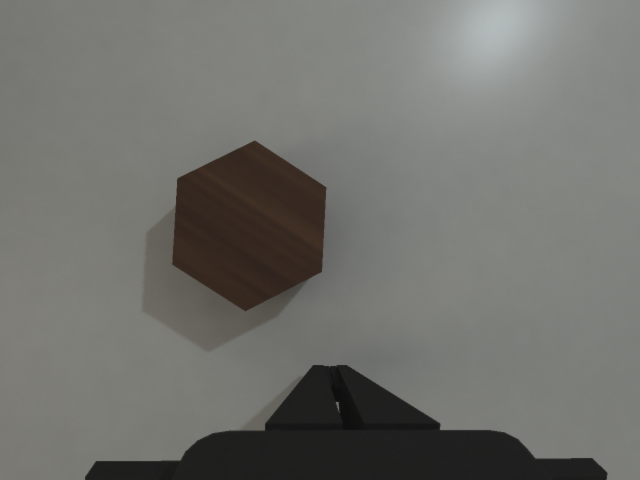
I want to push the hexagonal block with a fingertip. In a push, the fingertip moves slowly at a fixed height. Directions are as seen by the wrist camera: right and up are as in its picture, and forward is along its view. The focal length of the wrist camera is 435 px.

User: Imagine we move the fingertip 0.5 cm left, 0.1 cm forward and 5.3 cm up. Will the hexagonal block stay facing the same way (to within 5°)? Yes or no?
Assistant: No

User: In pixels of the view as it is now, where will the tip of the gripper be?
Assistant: (315, 230)

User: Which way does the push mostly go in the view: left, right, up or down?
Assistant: up

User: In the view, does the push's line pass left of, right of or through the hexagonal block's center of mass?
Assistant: Right of it
